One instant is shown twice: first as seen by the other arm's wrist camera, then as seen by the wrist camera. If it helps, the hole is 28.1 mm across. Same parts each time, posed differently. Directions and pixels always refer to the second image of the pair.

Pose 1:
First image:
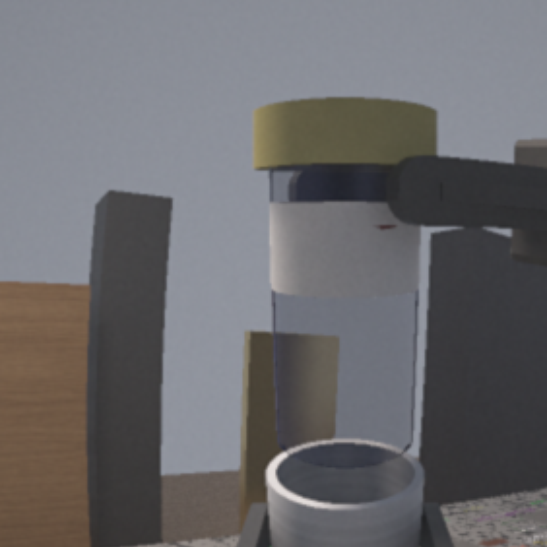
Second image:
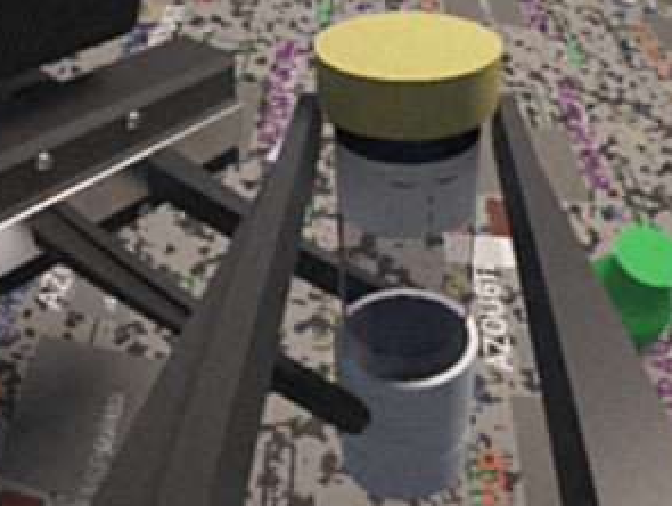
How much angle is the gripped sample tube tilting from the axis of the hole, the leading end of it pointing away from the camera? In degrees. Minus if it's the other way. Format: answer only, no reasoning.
0.0
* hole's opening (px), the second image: (405, 335)

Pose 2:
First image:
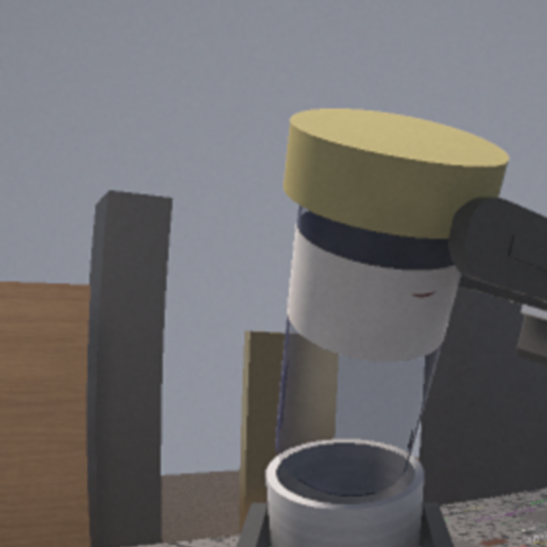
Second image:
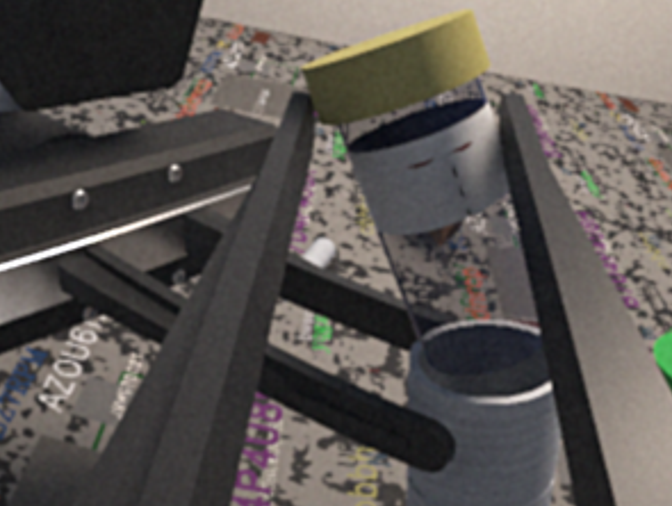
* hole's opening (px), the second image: (489, 357)

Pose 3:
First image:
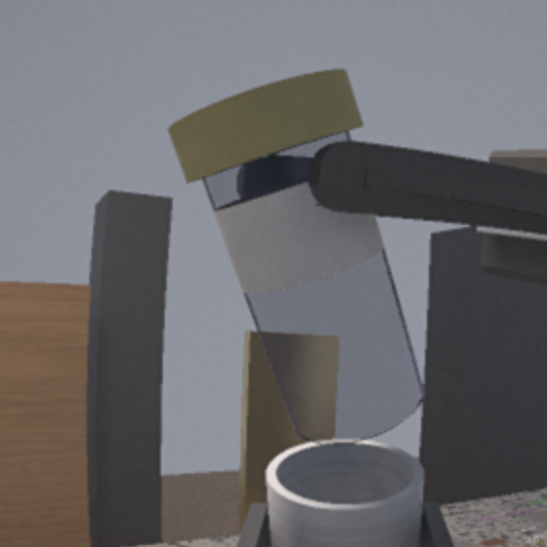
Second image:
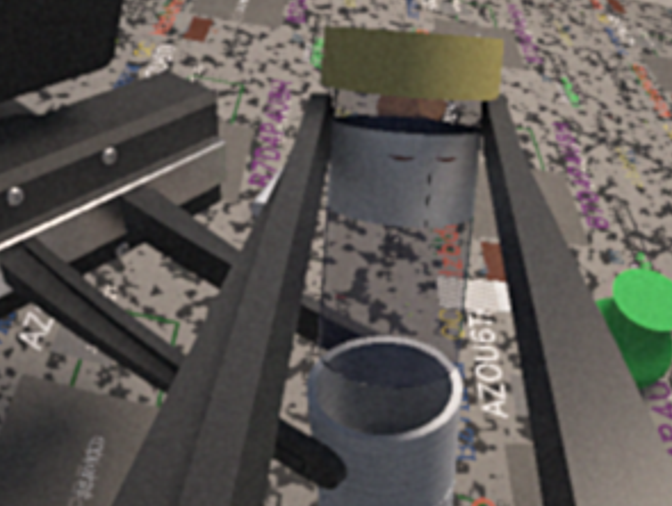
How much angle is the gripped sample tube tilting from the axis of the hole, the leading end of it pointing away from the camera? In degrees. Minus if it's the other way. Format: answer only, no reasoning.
-17.1
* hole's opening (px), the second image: (384, 385)

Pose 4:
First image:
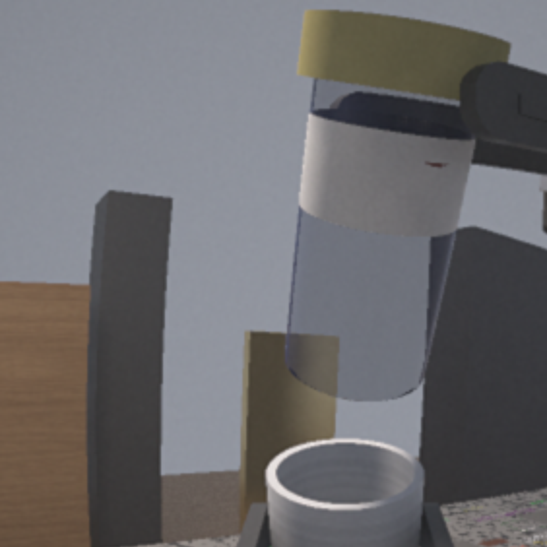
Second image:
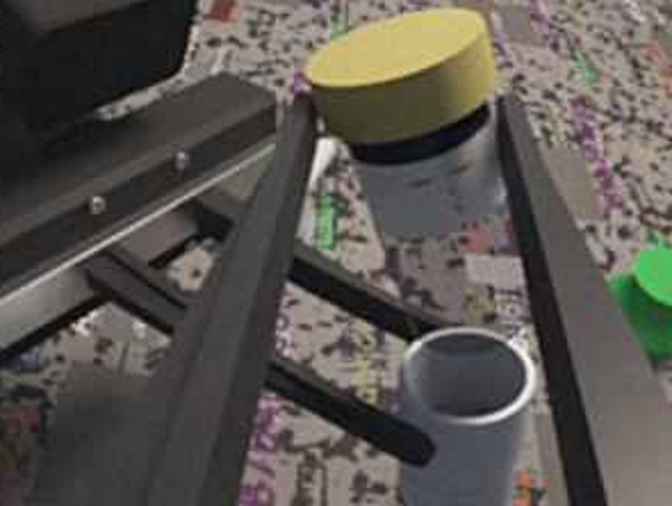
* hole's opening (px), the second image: (466, 372)

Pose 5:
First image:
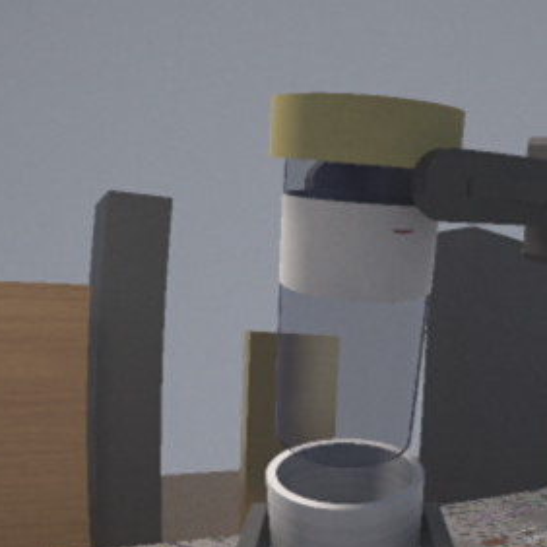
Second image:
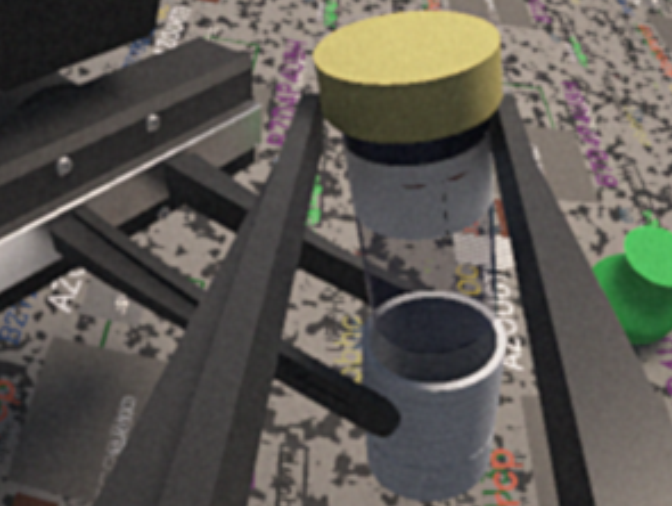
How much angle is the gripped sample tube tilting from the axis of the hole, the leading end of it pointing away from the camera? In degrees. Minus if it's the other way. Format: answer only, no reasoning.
1.3
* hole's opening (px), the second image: (433, 337)
